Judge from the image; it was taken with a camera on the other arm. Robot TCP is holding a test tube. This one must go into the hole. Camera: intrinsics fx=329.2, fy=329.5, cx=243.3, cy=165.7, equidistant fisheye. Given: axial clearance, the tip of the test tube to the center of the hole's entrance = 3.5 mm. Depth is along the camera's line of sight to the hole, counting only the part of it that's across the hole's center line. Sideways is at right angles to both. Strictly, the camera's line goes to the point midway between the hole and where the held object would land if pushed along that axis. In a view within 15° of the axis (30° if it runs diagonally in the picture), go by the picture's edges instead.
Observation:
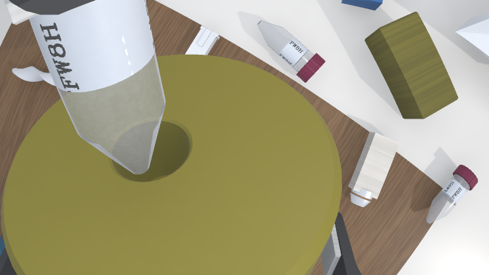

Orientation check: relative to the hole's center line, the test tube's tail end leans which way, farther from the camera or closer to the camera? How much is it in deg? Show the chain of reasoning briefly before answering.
Tip at (139, 166)
30 mm back along its center line: (89, 15)
If it were straight, that would be at (92, 18)
The difference has a component of 3.1 px farther from the camera
At about 2.65 px/mm, that's 3.1 / 2.65 = 1.2 mm
Its tail end leans asin(1.2 / 30) = 2° that way, so its tip points closer to the camera
So: Farther, 2°
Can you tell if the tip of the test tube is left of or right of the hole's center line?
Left
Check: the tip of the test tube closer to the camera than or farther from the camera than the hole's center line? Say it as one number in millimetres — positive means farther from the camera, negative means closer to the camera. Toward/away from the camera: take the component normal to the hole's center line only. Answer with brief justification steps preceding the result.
Tip at (139, 166), hole at (149, 147)
Gap along the axis ≈ 3.5 mm
Pushed straight in, it lands at (144, 177)
Its miss has a component of 27.4 px closer to the camera
Scale that way ≈ 3.64 px/mm
Offset = 27.4 / 3.64 = 7.5 mm
So: -7.5
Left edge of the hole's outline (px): (111, 160)
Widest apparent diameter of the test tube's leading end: 20 px
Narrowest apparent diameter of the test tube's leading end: 14 px
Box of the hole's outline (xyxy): [111, 119, 189, 179]
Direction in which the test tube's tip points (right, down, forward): [0.02, 0.65, 0.76]
